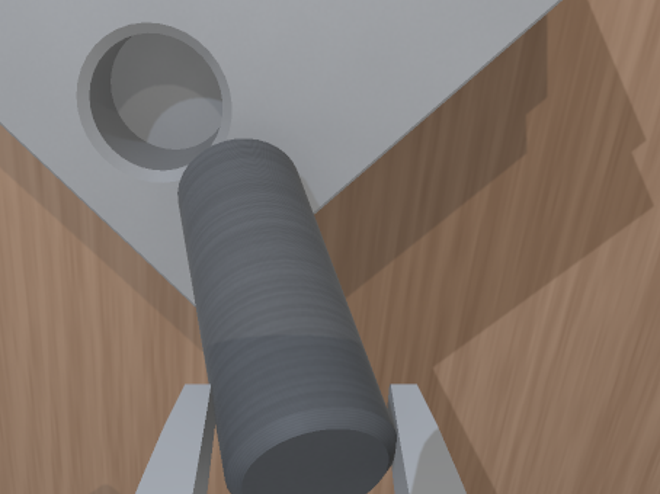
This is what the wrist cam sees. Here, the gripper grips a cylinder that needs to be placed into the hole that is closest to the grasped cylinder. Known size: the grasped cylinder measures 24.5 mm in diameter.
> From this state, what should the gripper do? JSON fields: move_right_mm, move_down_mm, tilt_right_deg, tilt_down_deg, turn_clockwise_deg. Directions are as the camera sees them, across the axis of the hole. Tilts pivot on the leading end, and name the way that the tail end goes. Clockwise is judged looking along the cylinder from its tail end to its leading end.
{"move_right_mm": -16.3, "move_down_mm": -14.9, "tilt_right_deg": -12, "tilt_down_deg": -18, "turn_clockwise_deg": 0}
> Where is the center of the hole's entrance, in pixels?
(154, 106)
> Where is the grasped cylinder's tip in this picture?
(238, 188)
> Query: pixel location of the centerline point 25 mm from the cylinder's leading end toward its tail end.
(259, 267)
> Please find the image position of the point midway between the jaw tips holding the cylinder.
(300, 400)
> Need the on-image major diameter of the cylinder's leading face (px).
102
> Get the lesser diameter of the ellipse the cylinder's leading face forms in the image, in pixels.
86
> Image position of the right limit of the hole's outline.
(221, 106)
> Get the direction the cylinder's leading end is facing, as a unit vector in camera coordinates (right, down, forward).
[-0.21, -0.70, 0.68]
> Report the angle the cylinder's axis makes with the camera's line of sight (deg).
35
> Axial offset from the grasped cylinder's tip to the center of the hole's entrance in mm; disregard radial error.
Can't tell exactly from nearly end-on: about 1 to 18 mm. A side view would settle it.
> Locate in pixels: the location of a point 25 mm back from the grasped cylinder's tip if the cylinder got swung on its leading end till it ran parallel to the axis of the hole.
(227, 229)
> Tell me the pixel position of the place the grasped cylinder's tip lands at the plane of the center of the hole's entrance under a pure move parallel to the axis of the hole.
(240, 181)
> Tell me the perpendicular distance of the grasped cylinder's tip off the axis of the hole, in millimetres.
22.1
